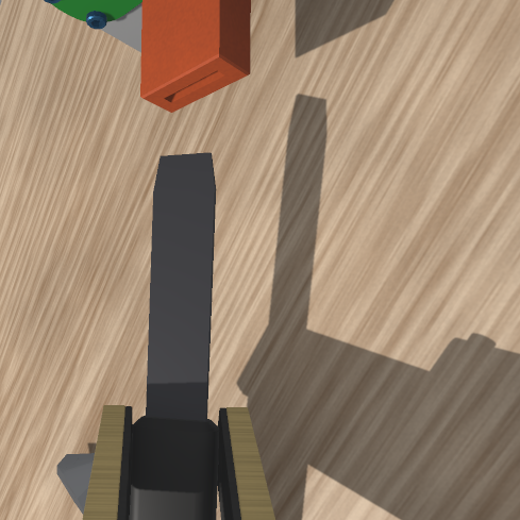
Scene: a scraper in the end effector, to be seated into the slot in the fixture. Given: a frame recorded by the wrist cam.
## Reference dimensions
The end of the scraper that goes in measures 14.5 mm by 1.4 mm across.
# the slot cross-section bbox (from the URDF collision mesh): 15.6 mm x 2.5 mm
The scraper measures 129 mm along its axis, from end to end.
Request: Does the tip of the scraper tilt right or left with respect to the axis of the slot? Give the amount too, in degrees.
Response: 1° right
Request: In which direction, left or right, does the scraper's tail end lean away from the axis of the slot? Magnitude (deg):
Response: 1° left
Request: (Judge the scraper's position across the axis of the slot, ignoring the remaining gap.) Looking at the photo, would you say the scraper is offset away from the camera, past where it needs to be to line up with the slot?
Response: Yes
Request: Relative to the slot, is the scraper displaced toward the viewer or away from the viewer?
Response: Away from the viewer
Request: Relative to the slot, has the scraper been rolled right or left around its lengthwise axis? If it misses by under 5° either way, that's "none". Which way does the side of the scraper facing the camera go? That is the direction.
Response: Right
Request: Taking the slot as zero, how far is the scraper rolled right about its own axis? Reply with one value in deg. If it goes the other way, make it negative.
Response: +27
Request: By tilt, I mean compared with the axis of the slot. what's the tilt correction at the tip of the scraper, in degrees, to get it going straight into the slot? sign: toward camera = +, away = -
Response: -6°
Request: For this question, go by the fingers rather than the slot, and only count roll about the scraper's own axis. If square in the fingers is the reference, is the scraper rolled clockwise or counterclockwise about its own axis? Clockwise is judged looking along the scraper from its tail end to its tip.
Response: Counterclockwise
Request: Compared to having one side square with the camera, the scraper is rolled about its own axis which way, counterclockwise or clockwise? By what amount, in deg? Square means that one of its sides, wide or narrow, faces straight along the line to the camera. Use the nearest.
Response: 17° counterclockwise
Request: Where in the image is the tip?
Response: [185, 154]
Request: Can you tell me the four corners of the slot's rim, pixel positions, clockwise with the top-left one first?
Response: [163, 98], [217, 70], [225, 75], [171, 102]
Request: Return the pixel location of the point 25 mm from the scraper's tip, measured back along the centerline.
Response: [181, 265]
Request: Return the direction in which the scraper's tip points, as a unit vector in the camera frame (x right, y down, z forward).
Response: [0.03, -1.00, -0.04]
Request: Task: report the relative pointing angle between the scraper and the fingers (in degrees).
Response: 56
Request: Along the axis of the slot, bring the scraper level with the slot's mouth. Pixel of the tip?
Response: [186, 107]
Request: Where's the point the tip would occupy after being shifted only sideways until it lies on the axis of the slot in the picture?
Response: [192, 137]
